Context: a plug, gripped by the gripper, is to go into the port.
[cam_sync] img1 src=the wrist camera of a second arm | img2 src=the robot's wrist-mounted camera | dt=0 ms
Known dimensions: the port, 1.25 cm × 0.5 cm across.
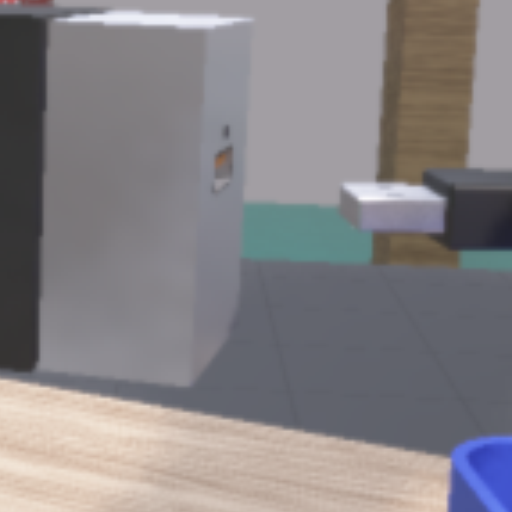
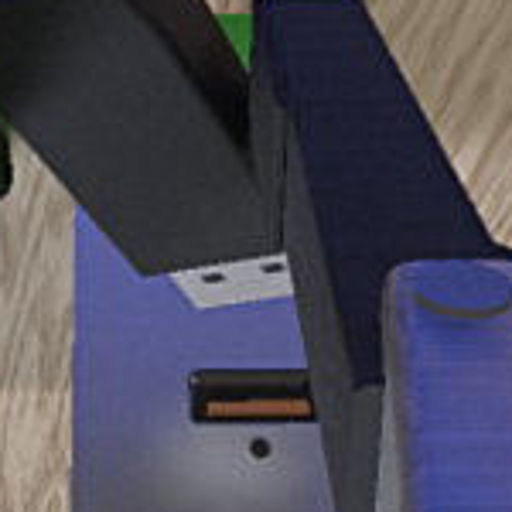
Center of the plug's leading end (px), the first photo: [348, 207]
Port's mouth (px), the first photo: [223, 168]
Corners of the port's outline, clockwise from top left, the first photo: [215, 156], [232, 145], [230, 180], [213, 193]
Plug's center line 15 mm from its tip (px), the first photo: [455, 208]
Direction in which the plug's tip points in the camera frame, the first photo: [-1.00, -0.02, -0.06]
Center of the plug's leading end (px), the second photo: [261, 276]
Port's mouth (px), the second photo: [257, 396]
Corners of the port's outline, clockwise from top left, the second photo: [191, 373], [321, 371], [325, 420], [193, 421]
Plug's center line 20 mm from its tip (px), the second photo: [187, 173]
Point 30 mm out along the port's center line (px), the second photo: [268, 253]
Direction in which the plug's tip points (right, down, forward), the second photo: [0.38, 0.47, 0.79]
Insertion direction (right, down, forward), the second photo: [0.07, 0.52, 0.85]
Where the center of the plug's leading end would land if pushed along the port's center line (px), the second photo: [255, 357]
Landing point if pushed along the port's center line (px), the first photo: [222, 196]
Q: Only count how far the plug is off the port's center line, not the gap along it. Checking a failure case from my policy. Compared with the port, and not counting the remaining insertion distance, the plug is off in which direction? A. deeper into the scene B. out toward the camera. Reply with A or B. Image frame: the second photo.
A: A
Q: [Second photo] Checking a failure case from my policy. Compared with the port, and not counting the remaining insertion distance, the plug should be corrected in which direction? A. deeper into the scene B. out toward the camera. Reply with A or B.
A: B
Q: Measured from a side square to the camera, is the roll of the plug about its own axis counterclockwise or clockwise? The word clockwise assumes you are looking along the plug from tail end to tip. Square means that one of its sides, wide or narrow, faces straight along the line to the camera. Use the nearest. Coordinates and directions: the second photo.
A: Clockwise
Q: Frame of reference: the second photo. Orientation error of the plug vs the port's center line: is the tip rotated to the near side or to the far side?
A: Far side
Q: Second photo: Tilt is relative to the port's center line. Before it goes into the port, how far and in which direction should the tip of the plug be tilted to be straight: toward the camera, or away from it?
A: 3° toward the camera
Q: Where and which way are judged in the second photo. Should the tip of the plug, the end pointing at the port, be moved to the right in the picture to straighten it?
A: No
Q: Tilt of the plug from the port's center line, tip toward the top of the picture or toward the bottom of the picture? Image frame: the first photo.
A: Down
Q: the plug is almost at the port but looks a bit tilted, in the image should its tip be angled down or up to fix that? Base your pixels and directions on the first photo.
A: its tip should be angled up.
